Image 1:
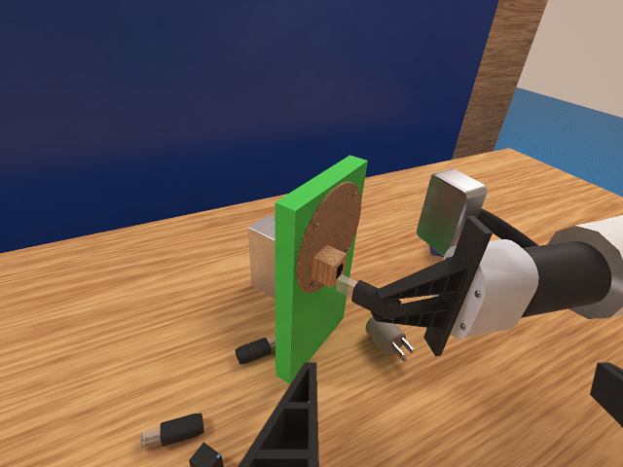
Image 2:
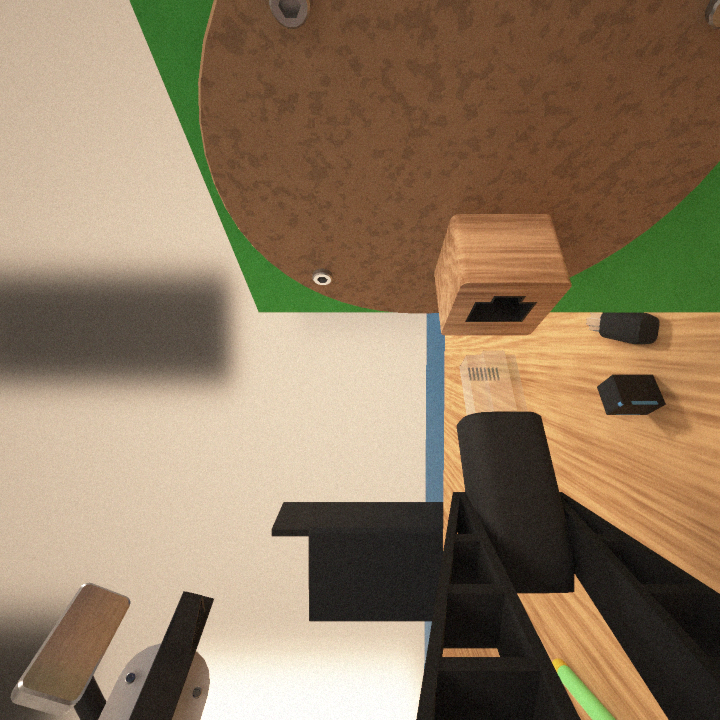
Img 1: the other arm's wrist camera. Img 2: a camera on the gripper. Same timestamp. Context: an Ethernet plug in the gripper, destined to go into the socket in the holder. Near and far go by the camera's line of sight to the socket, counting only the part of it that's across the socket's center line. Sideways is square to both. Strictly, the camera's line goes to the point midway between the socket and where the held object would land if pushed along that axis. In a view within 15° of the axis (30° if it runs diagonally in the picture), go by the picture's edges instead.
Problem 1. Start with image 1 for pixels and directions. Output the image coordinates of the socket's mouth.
(339, 270)
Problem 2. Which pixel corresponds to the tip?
(338, 282)
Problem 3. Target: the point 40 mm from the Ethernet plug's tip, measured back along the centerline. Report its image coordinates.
(386, 305)
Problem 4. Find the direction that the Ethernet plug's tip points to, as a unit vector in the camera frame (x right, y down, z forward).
[-0.83, -0.37, 0.42]
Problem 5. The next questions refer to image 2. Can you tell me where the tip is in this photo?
(486, 360)
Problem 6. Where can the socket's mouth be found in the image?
(499, 312)
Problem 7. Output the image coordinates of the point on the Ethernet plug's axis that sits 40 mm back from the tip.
(519, 541)
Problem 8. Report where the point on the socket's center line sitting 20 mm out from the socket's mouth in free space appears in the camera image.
(516, 396)
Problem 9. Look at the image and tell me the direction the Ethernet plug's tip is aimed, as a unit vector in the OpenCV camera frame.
[-0.01, -0.89, 0.45]
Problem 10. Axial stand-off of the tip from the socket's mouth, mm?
6.4 mm
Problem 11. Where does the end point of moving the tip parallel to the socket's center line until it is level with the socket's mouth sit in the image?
(482, 337)
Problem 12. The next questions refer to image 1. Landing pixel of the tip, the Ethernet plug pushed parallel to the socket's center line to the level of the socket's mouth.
(331, 278)
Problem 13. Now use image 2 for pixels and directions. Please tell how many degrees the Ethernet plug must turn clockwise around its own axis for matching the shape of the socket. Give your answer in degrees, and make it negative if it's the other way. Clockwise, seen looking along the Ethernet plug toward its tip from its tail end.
0
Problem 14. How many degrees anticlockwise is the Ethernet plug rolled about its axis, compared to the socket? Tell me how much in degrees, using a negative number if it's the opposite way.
0
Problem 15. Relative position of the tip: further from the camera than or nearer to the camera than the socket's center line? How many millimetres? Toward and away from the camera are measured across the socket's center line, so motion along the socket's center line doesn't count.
Further, 10.7 mm
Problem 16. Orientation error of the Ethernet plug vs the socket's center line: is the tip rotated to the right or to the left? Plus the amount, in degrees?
Left, 1°
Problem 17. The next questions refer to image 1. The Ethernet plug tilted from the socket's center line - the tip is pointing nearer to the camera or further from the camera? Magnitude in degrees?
Nearer, 1°
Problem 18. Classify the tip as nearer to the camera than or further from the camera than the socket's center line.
Nearer
